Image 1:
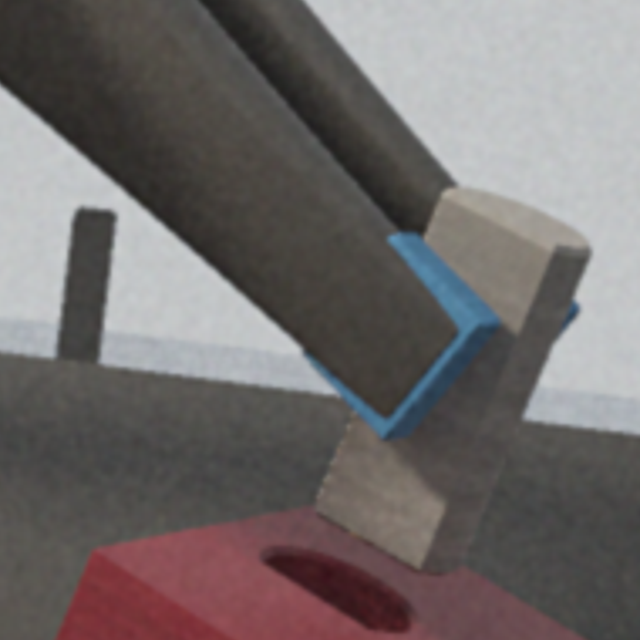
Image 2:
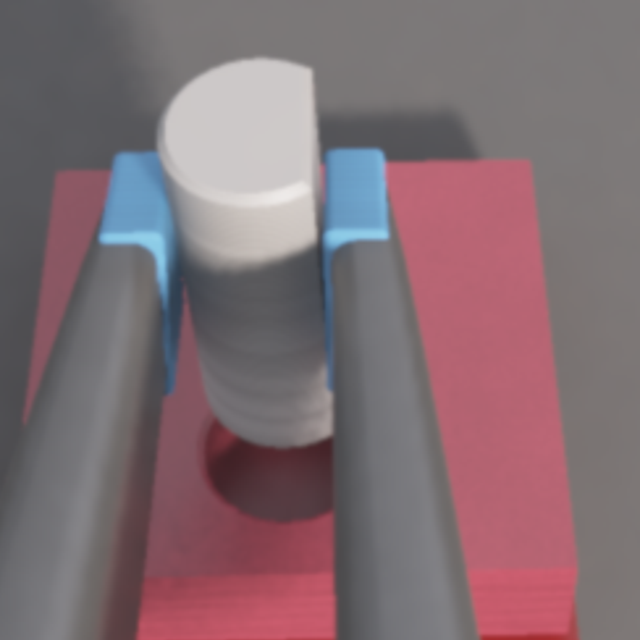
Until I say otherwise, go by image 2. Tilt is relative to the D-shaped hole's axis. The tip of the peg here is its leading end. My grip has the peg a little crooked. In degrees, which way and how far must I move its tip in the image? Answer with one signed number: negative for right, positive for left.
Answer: 2°
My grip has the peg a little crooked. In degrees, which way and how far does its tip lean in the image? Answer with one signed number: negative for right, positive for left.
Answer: -2°
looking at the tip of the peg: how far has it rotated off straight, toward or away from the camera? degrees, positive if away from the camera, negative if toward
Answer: +2°
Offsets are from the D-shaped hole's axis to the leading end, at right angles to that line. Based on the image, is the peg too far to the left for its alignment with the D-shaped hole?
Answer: No
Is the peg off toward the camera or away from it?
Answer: away
